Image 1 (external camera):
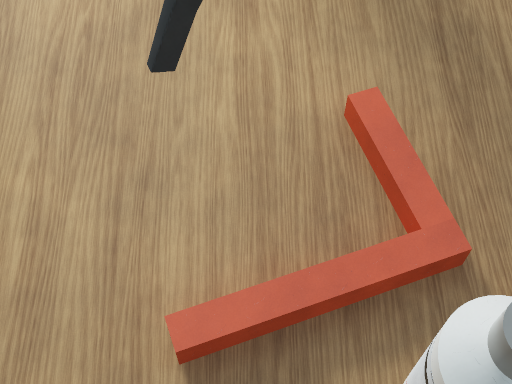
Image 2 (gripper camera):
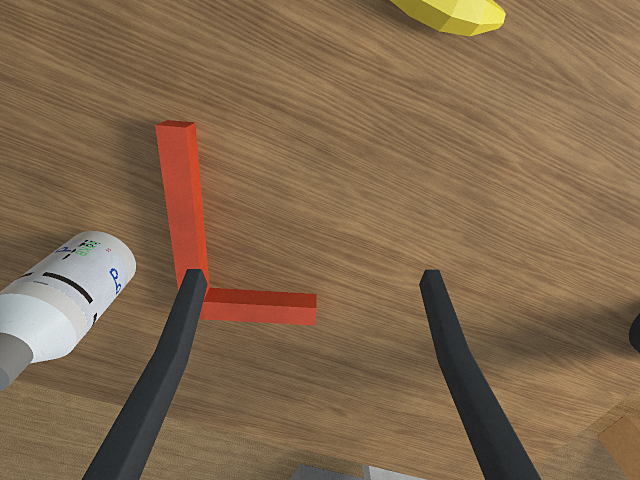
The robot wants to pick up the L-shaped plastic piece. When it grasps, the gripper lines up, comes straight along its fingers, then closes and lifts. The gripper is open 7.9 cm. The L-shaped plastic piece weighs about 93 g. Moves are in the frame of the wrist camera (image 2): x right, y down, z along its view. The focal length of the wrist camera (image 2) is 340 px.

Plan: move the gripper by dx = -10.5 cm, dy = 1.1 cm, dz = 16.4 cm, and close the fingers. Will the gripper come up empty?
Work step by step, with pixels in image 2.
Open fingertips: [146, 268] and [240, 268]
Their height above the table: 0.8 cm
Way in: clear.
The fingers overlap it by 1.5 cm from their tips.
Width at the pads: 1.9 cm
Once gripped, the pads press on it head-on.
Weight: about 93 g
Center of mass: [217, 261]
The pads can hold that.
Answer: No

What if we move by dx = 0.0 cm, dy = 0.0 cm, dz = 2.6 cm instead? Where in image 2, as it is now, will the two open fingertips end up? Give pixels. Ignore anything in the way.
[225, 270] and [403, 270]

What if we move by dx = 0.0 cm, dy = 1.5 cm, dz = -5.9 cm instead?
[97, 391] and [510, 390]

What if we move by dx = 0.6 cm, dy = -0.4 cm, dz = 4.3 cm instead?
[246, 258] and [407, 259]

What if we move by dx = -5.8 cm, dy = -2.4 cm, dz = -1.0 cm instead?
[22, 207] and [260, 208]
